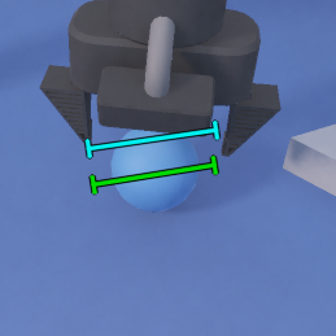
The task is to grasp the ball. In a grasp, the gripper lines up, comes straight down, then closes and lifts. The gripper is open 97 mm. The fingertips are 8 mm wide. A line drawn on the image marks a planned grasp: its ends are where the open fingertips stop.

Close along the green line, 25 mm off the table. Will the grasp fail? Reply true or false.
false
